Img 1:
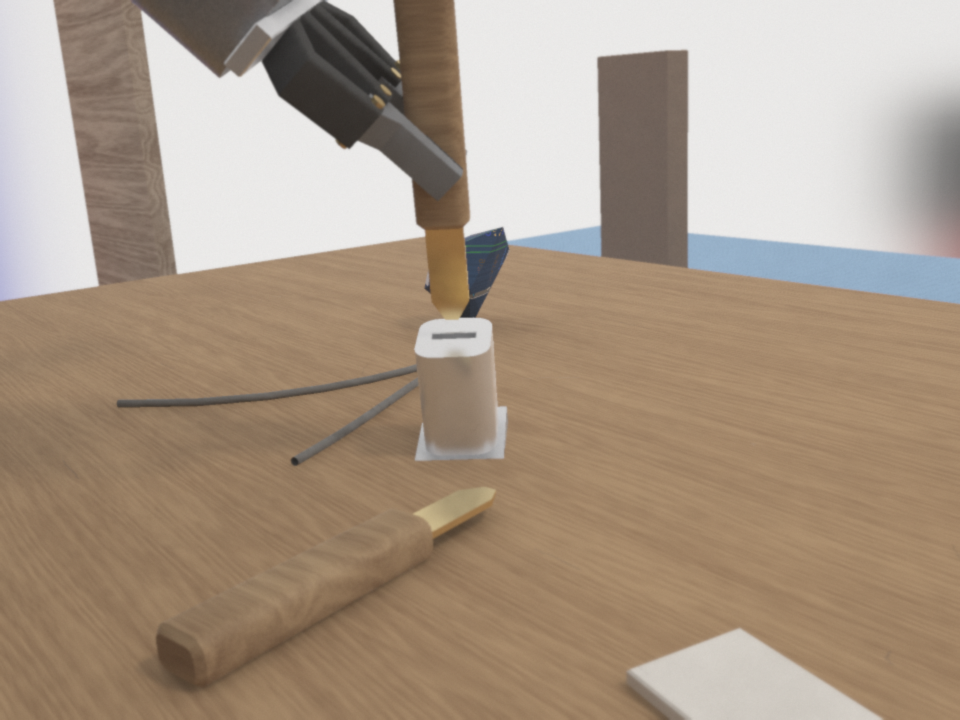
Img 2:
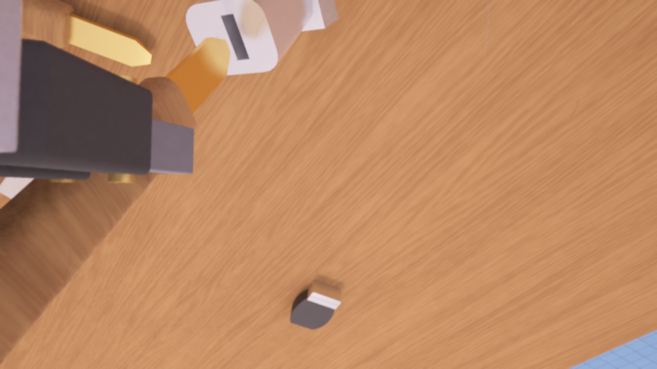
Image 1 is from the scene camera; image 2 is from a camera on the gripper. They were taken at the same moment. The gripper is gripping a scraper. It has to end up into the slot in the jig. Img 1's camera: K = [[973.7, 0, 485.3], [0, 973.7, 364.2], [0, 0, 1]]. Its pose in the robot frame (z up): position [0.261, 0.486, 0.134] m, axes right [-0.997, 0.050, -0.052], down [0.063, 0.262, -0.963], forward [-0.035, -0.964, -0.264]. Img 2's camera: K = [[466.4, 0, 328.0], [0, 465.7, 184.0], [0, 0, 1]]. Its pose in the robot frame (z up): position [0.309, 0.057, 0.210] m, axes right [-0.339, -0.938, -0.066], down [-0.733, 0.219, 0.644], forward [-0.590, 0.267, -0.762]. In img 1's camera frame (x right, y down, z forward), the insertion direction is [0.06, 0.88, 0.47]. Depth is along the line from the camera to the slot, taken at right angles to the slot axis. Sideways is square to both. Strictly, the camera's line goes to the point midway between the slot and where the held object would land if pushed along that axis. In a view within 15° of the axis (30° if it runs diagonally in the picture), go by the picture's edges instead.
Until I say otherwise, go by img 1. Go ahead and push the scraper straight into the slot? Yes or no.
Yes. It's lined up and straight, so slide it straight in.
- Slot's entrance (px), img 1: [453, 335]
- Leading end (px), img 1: [452, 319]
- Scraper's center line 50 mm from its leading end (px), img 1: [440, 192]
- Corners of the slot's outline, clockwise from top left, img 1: [432, 333], [476, 331], [475, 337], [430, 339]
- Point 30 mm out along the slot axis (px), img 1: [447, 262]
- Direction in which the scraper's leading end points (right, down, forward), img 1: [0.06, 0.88, 0.47]
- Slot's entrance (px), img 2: [234, 37]
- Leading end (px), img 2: [226, 46]
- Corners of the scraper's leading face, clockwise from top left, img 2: [222, 39], [225, 39], [230, 52], [227, 52]
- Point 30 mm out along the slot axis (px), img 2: [195, 78]
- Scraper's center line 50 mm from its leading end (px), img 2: [150, 125]
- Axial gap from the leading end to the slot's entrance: 6.8 mm
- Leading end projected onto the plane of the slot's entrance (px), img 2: [234, 37]
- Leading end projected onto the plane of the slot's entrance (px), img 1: [453, 335]
